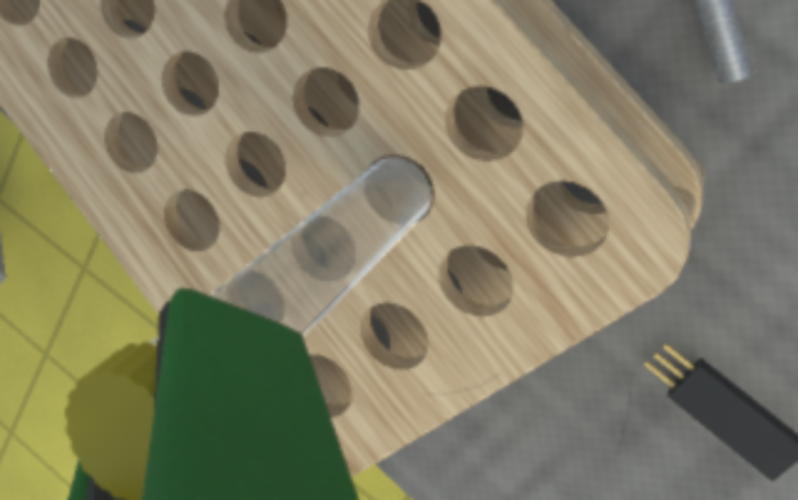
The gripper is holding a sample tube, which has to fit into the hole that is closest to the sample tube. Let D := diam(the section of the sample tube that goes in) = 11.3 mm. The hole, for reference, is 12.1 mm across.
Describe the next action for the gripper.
It's lined up and straight, so guide it straight in.
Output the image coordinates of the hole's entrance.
(398, 189)
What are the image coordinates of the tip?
(399, 189)
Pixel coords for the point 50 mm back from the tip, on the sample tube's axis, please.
(263, 311)
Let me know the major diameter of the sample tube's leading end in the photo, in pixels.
64 px
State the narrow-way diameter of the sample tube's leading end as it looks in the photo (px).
55 px
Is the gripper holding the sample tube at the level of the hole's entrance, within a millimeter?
yes
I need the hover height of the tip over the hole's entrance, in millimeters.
0.2 mm
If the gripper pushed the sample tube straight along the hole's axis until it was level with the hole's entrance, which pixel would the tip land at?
(399, 188)
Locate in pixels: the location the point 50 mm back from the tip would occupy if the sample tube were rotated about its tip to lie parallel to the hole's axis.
(264, 313)
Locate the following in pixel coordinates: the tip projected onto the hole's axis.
(398, 190)
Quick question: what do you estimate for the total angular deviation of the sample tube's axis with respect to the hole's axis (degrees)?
0°
